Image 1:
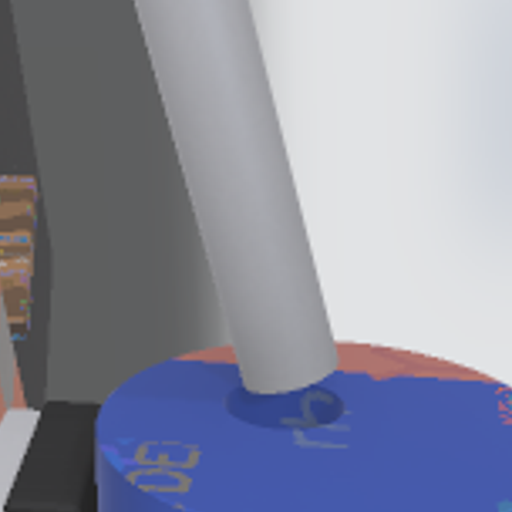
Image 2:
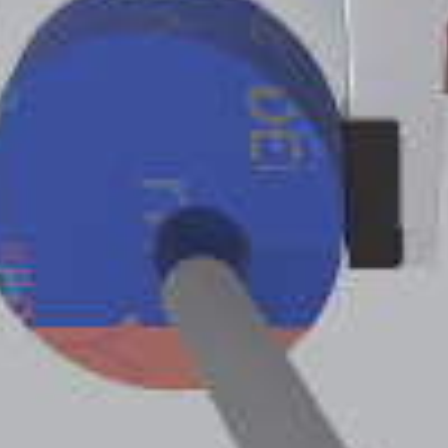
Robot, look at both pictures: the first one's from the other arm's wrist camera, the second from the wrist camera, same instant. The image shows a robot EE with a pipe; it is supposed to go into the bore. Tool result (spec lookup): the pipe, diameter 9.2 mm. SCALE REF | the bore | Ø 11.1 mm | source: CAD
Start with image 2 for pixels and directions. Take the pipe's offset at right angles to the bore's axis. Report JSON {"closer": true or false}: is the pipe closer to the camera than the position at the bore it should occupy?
{"closer": false}

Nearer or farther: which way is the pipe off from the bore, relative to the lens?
Farther

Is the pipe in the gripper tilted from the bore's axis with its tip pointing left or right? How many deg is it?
15.9 degrees left

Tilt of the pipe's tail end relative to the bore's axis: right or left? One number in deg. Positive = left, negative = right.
-15.9

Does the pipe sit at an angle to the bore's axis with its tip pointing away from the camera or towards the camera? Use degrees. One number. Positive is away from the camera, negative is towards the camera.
5.0

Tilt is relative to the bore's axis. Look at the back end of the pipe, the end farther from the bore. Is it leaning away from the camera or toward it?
Toward it

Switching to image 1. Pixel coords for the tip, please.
(291, 371)

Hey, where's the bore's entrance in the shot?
(284, 404)

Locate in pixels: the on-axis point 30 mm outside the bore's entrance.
(300, 65)

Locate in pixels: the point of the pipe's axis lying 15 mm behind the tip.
(250, 218)

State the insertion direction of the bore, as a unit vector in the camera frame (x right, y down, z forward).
[-0.05, 0.90, 0.44]

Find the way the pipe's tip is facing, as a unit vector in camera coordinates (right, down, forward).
[0.23, 0.87, 0.43]

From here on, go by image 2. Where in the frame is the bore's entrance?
(201, 254)

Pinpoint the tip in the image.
(201, 295)

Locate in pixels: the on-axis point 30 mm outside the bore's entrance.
(180, 370)

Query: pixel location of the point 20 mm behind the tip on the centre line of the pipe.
(242, 366)

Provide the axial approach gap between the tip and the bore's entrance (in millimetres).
1.5

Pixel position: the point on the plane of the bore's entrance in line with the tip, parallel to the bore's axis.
(202, 290)

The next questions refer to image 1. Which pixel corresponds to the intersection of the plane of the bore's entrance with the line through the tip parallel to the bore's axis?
(290, 385)

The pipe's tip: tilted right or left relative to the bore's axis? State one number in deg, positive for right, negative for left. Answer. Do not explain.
16.6

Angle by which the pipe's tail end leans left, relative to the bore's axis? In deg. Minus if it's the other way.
16.6
